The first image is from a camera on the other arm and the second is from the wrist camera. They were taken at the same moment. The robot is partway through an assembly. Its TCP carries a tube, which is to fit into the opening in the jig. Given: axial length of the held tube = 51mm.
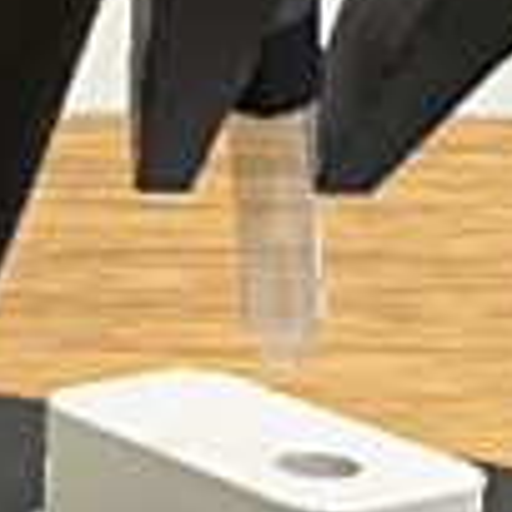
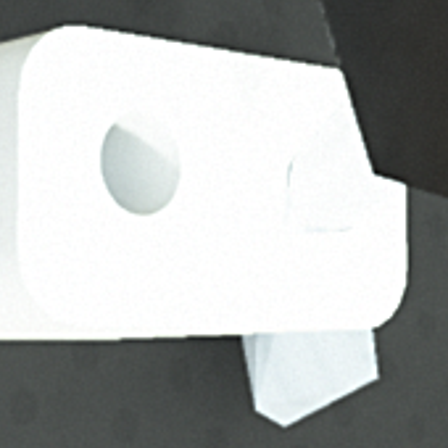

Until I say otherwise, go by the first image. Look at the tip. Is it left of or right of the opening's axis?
left
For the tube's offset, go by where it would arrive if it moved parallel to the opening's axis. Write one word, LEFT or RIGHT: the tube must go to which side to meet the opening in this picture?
RIGHT
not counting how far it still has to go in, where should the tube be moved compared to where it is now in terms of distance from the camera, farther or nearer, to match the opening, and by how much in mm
nearer, 13 mm
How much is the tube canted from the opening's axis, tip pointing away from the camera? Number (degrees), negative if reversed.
26
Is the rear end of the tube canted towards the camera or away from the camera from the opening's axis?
towards
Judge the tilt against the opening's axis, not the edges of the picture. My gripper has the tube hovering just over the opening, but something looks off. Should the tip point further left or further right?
Further left.
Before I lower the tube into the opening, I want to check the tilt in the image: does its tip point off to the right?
Yes
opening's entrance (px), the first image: x=317, y=465
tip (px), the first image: x=284, y=366
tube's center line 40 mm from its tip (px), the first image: x=269, y=84
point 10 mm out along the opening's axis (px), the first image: x=324, y=379
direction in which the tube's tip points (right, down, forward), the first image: [0.19, 0.76, 0.63]
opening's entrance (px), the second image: x=141, y=164
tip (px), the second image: x=292, y=226
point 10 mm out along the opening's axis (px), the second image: x=211, y=153
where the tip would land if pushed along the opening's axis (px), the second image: x=239, y=231
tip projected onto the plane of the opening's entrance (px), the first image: x=279, y=428
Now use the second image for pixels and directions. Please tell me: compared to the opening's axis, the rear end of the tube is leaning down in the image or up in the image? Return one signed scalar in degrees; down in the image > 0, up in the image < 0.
-24
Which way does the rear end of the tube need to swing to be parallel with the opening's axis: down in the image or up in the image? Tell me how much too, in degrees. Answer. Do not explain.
down, 24°
